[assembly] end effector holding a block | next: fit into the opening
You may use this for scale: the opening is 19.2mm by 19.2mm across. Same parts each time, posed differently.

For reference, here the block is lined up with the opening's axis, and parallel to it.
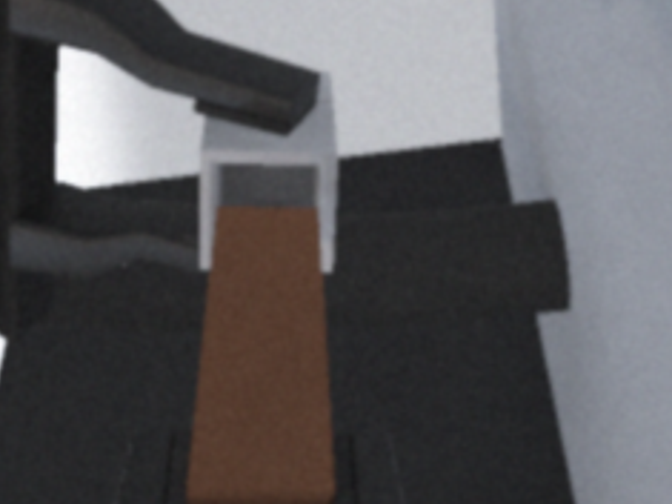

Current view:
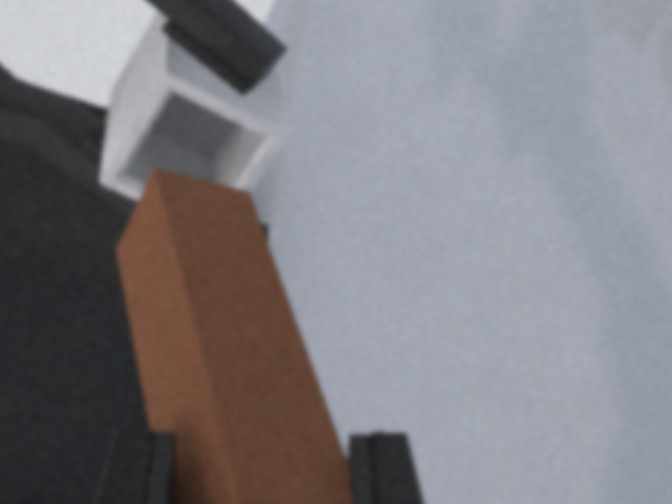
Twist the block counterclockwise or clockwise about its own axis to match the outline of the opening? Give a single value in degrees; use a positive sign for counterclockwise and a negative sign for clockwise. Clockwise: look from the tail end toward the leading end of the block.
-7
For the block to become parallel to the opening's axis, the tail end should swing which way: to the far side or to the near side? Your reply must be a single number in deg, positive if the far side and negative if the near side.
-5
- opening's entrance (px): (194, 158)
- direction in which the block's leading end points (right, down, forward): [-0.26, -0.53, 0.81]
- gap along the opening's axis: 15 mm

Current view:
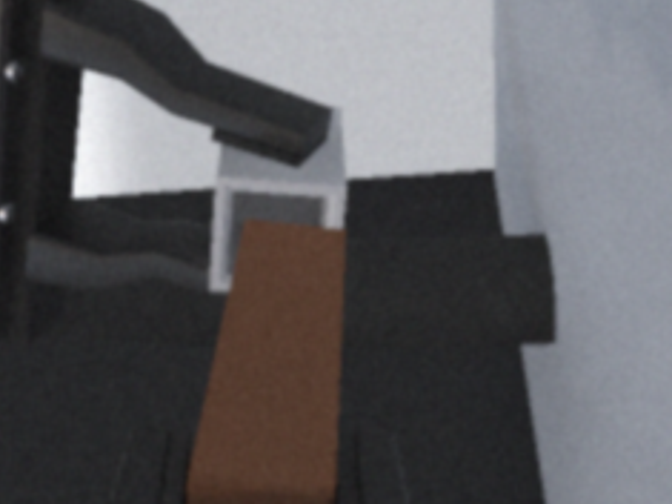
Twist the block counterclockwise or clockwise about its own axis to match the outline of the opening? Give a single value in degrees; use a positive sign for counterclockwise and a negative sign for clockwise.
0
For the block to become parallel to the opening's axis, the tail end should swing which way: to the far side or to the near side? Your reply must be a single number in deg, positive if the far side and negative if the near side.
3
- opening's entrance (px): (276, 239)
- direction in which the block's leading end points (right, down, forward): [0.03, -0.37, 0.93]
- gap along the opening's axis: 22 mm

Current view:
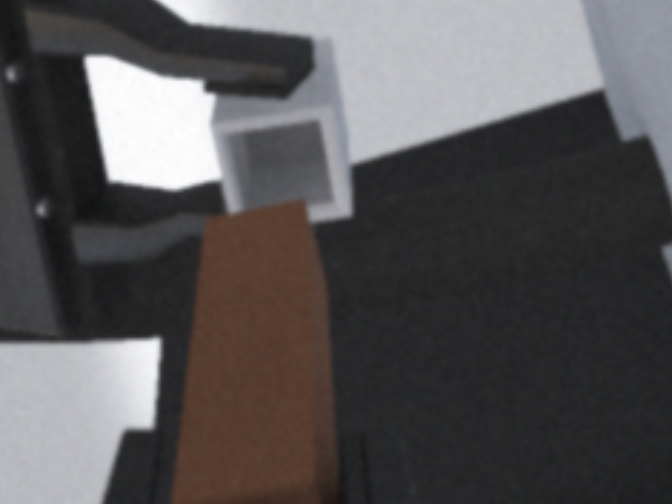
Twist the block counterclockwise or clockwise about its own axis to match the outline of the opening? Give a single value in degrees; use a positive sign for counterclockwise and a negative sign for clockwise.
-2
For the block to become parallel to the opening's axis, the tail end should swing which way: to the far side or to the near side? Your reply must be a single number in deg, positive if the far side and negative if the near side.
0
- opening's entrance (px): (281, 171)
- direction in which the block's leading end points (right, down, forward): [-0.04, -0.43, 0.90]
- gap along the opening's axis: 36 mm

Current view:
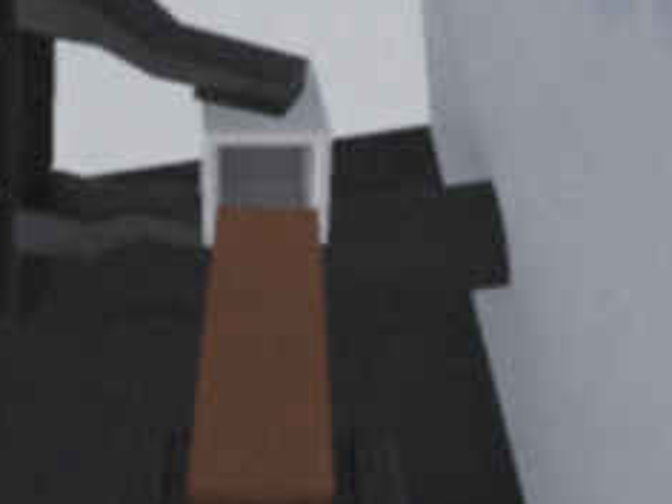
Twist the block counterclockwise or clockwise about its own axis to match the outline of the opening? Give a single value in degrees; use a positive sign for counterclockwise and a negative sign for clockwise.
0
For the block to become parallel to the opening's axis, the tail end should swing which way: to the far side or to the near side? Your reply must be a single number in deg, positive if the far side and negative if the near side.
1
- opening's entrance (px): (266, 189)
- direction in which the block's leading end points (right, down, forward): [-0.04, -0.43, 0.90]
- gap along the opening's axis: 32 mm

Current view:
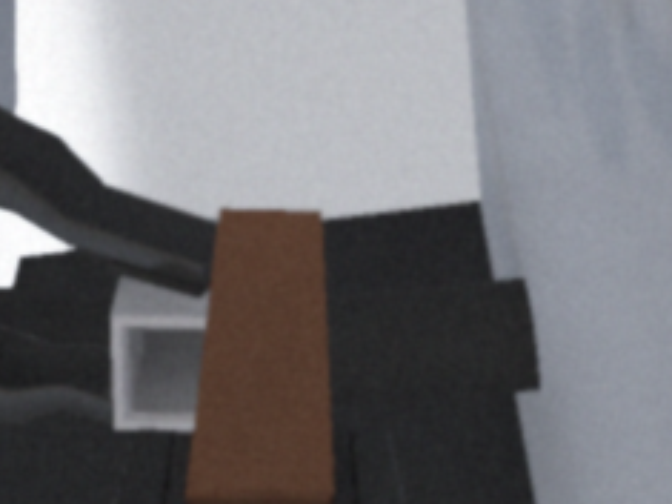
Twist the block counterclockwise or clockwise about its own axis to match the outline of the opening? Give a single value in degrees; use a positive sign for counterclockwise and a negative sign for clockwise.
0
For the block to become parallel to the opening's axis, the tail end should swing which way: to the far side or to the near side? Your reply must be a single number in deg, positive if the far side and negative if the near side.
-1
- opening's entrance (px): (180, 374)
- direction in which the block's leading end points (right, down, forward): [-0.03, -0.42, 0.91]
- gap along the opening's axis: 2 mm

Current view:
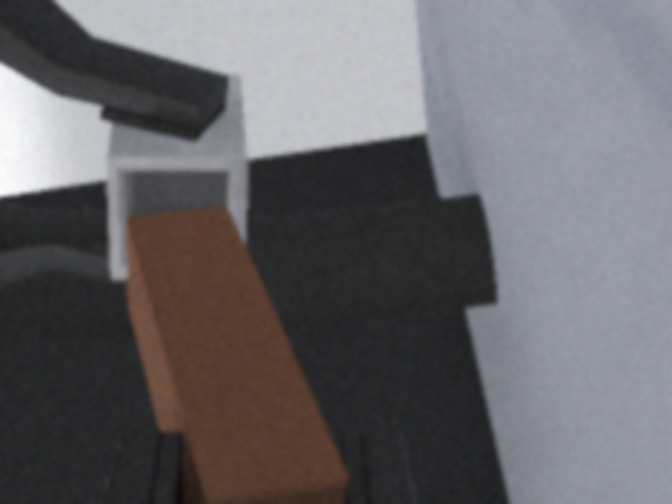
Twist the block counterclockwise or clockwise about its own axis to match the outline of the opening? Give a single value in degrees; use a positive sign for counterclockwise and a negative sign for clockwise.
0
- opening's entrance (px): (178, 219)
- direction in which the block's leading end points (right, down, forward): [-0.28, -0.42, 0.87]
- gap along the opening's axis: 13 mm

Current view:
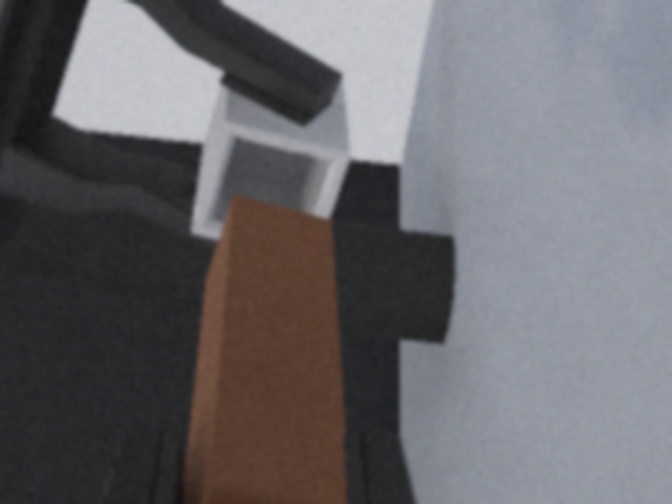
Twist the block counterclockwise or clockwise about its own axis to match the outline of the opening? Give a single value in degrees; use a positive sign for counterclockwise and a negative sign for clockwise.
1
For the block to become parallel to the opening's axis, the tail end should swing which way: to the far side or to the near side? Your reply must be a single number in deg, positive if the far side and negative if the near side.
0
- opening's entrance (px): (270, 194)
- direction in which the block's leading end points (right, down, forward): [-0.03, -0.44, 0.90]
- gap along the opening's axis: 24 mm
